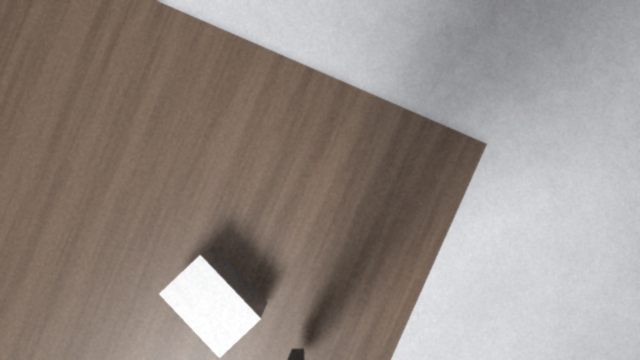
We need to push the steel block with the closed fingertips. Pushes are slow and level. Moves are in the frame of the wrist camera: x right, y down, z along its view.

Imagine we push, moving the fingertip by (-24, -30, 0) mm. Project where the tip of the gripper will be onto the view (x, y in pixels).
(240, 285)

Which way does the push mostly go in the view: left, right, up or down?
up

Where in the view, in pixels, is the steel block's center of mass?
(216, 298)

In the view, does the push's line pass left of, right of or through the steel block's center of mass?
Right of it

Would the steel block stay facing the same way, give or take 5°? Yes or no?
No
